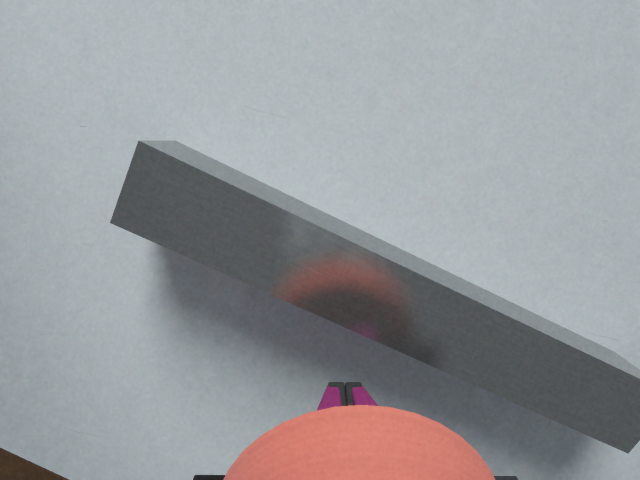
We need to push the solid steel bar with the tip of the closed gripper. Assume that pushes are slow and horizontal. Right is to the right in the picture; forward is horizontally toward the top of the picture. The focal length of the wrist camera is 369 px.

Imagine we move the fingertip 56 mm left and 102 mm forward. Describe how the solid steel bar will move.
It slides, and turns clockwise by about 15° (seen from above).

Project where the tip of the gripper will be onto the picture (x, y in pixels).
(183, 133)

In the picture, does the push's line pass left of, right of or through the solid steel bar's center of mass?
Left of it
